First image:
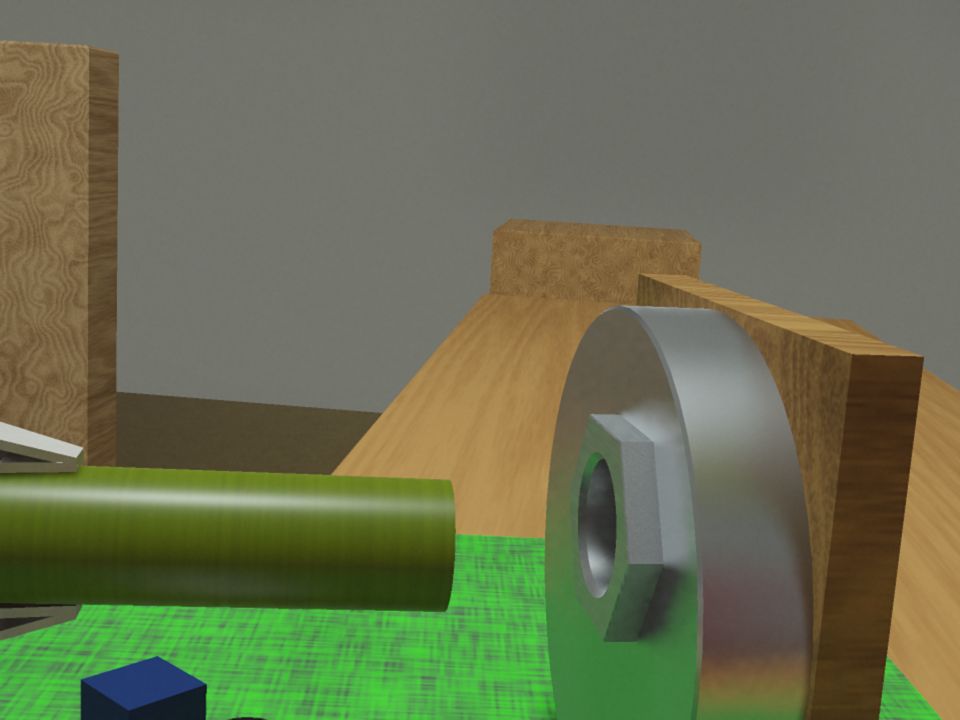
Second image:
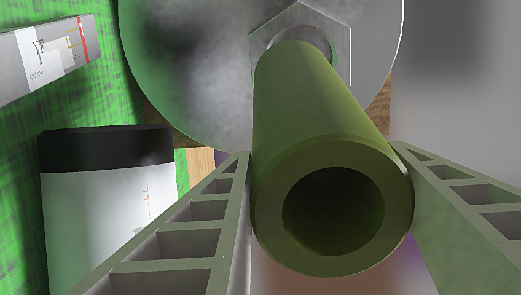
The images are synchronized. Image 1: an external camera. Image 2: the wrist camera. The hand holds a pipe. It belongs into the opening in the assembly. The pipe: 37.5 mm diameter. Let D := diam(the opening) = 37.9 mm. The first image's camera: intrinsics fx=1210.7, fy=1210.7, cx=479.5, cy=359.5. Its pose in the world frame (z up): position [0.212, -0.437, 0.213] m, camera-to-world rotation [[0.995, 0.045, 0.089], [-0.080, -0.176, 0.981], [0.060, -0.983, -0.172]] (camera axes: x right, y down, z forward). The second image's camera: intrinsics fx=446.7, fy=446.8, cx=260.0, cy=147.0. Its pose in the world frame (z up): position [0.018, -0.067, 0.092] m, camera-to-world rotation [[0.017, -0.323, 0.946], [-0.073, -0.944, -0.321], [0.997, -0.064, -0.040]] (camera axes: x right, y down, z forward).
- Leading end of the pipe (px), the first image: (446, 545)
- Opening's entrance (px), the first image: (596, 524)
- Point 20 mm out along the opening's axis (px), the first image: (528, 524)
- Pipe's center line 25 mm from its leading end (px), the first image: (358, 542)
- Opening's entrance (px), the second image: (300, 61)
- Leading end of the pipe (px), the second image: (292, 78)
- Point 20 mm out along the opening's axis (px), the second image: (303, 69)
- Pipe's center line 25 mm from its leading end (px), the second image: (296, 92)
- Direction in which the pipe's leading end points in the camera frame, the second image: [-0.01, -0.38, 0.93]
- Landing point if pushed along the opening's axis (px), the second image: (288, 59)
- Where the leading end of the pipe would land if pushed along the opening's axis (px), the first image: (592, 545)
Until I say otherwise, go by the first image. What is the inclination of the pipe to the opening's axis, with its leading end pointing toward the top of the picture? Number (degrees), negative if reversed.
-1
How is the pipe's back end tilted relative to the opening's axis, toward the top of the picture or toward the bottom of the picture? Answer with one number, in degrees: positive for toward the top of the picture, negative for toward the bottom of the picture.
1
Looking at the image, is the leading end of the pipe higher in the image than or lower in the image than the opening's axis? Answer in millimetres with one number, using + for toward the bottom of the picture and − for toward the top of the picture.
6
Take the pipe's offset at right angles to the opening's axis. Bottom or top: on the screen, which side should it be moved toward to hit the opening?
top
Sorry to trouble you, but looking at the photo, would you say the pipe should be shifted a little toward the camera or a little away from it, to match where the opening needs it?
toward
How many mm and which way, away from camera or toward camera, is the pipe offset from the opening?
4 mm away from the camera.
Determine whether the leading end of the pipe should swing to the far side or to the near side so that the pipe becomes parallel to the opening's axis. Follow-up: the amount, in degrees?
1 degree to the far side
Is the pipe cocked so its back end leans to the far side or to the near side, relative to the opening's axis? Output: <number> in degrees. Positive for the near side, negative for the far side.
-1
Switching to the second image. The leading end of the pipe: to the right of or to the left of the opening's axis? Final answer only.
Left
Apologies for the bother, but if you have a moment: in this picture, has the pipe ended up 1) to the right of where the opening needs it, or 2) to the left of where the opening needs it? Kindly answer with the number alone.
2
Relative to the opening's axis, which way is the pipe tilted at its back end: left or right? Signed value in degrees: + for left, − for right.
-1
